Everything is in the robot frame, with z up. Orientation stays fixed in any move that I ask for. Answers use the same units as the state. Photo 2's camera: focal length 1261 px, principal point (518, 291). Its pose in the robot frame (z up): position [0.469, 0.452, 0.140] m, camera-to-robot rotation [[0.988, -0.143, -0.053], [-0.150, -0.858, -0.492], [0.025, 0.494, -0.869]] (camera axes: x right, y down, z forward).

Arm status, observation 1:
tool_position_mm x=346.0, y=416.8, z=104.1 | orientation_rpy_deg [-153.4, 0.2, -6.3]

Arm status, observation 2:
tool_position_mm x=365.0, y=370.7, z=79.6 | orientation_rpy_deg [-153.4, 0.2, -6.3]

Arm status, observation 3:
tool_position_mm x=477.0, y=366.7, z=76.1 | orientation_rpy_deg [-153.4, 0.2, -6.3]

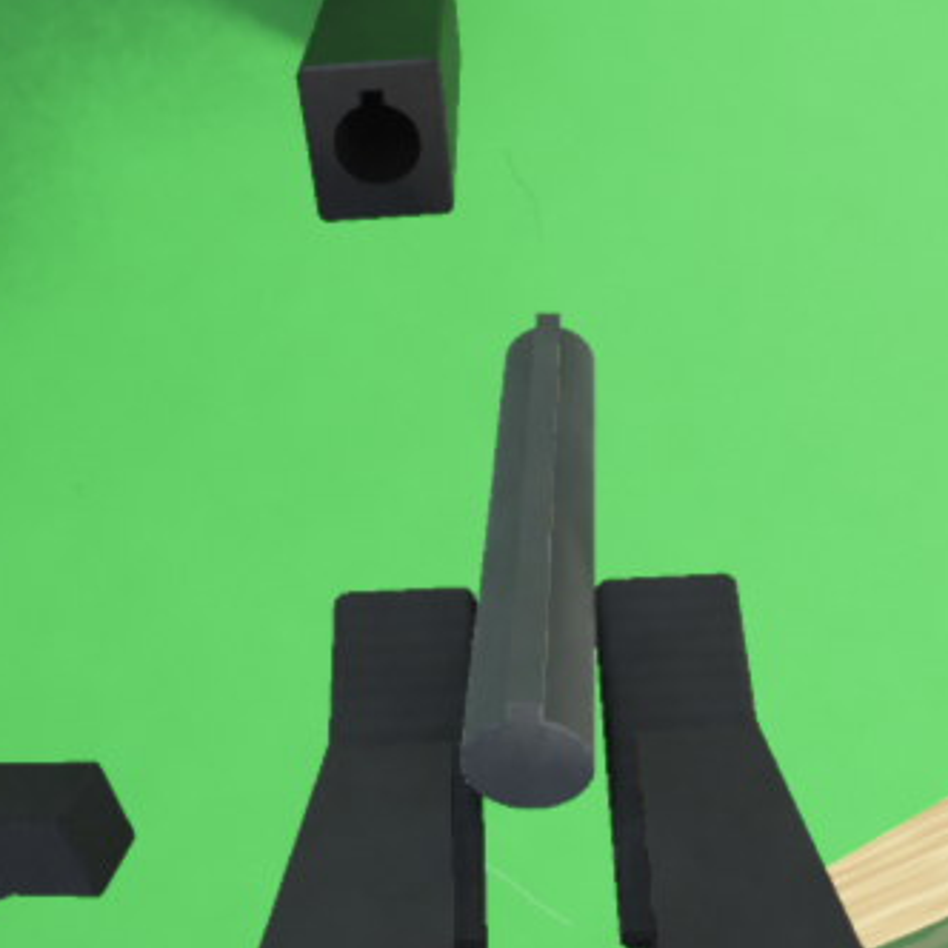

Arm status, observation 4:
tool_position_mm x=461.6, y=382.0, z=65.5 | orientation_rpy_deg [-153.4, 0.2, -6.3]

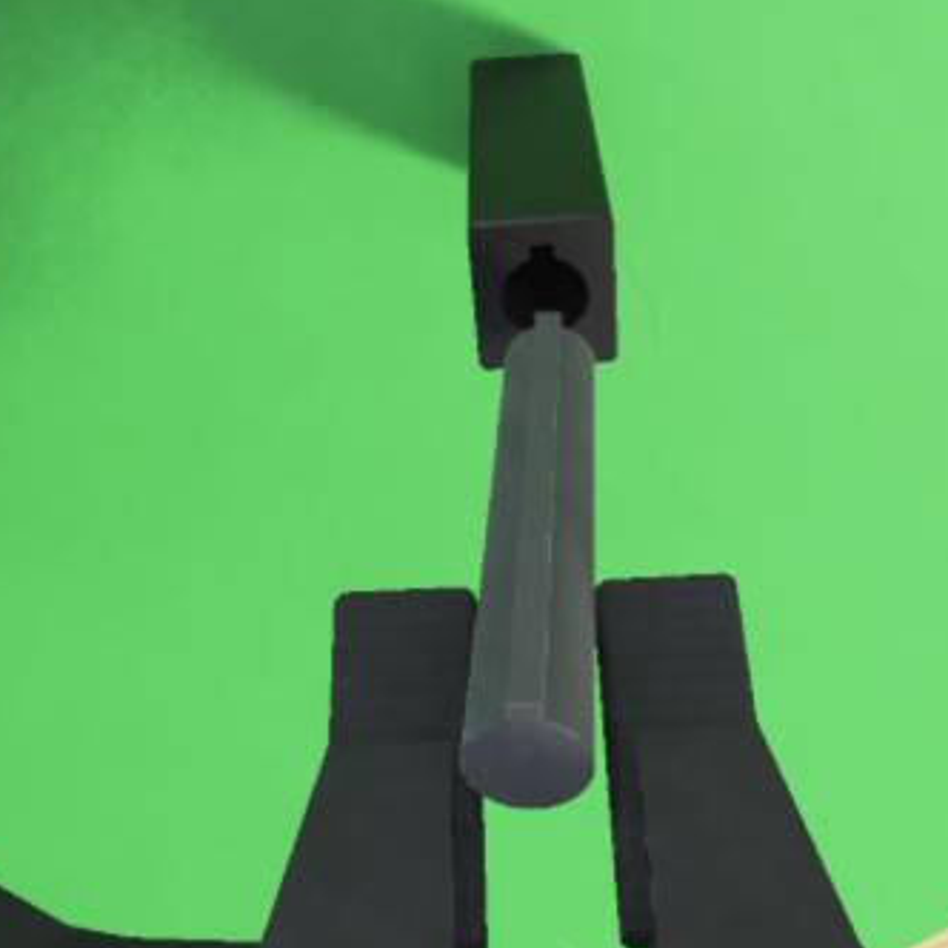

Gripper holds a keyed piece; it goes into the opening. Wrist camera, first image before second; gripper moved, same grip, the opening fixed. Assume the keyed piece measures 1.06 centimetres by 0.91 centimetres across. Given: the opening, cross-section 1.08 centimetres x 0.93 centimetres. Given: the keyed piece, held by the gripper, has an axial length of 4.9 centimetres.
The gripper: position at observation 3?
x=477.0, y=366.7, z=76.1
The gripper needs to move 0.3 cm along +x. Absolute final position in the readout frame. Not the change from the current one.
x=464.6, y=382.0, z=65.5
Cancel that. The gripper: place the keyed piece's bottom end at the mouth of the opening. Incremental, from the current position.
x=0.3, y=3.2, z=-7.8
